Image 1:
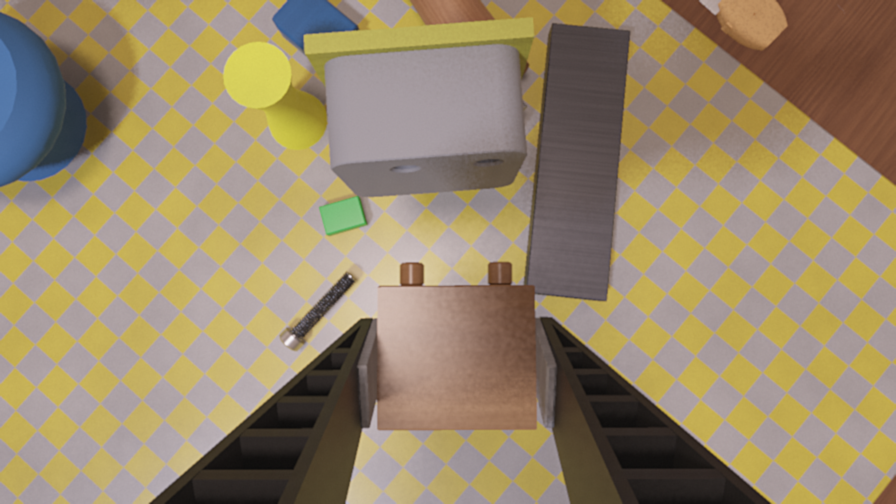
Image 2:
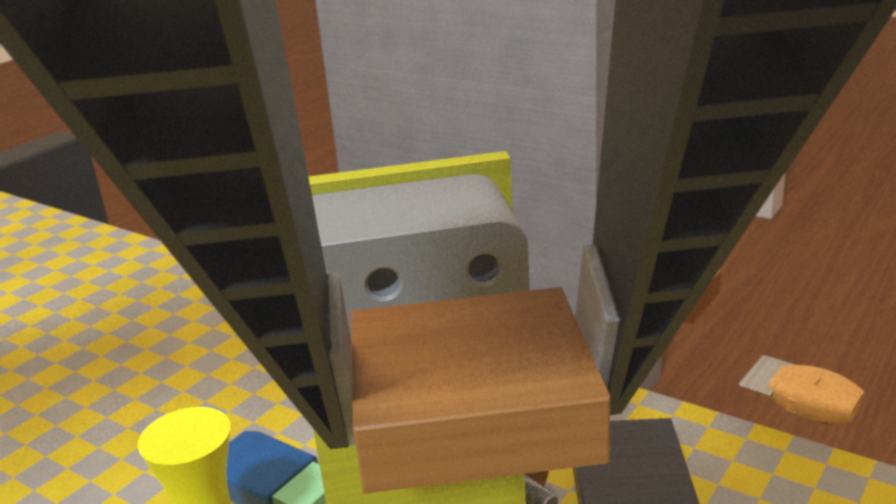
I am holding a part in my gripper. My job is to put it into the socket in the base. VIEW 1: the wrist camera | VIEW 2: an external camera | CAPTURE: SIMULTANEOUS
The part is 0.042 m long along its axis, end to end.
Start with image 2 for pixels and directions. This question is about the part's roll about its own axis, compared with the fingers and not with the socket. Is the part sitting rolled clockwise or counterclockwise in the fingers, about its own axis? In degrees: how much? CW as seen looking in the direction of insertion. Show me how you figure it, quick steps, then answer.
Across its leading end, its midline runs from x=381, y=319 to x=529, y=302
Square in the fingers, that would run from x=381, y=319 to x=529, y=302
So it's rolled about 0°
Final answer: 0°

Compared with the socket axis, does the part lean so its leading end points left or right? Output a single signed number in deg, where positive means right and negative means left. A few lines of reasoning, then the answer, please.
Leading end at x=455, y=311
30 mm back along its center line: x=475, y=401
If it were straight, that would be at x=486, y=398
The difference has a component of 11.9 px left
At about 5.95 px/mm, that's 11.9 / 5.95 = 2.0 mm
Its tail end leans asin(2.0 / 30) = 4° that way, so its leading end points right
Final answer: 4

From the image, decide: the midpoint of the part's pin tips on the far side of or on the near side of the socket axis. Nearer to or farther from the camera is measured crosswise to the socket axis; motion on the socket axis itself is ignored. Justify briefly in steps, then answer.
Image 2: leading end at x=455, y=311, socket at x=434, y=276
Image 1: leading end at x=455, y=262, socket at x=446, y=165
Let g be the gap along the axis, d the offset away from image 2's camera, and s the offset to the right in image 2
s ≈ 1.9 mm
In image 2 it looks 7.7 mm out along the axis: 0.48 g + 0.87 d - 0.01 s = 7.7
In image 1 it looks 25.4 mm out along the axis: 0.97 g + 0.22 d - 0.05 s = 25.4
Solving: g = 27.7 mm, d = -6.4 mm
Final answer: near side
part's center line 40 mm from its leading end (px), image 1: x=456, y=416
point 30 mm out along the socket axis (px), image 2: x=457, y=346
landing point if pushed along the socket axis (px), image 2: x=434, y=250
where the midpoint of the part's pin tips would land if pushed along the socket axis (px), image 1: x=448, y=160
